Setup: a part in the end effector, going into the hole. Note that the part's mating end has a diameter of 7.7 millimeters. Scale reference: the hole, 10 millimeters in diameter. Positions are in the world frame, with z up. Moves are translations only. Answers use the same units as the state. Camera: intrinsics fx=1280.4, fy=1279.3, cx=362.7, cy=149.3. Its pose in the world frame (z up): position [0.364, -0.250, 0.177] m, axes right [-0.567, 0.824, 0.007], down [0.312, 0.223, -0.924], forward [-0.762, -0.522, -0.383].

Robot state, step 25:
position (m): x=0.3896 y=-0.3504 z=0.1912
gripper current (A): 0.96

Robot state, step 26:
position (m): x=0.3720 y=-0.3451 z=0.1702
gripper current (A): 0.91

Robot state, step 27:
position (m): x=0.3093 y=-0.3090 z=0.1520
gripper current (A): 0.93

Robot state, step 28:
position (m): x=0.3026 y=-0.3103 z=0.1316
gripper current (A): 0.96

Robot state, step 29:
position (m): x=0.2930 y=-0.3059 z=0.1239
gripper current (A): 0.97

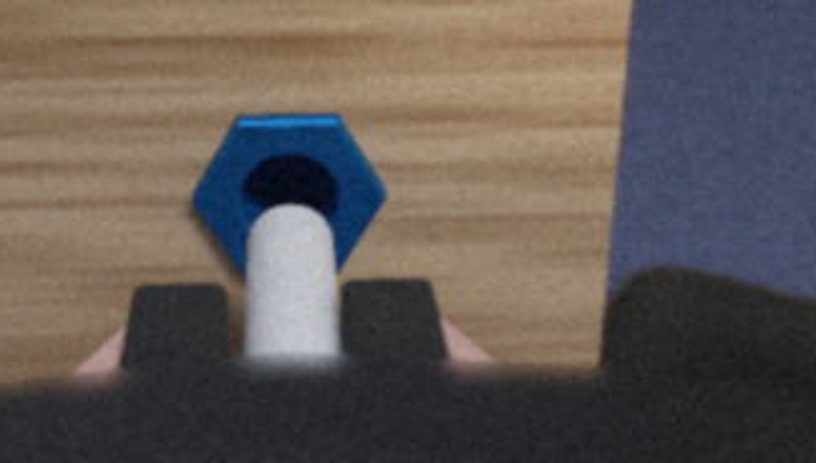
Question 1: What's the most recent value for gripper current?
0.97 A
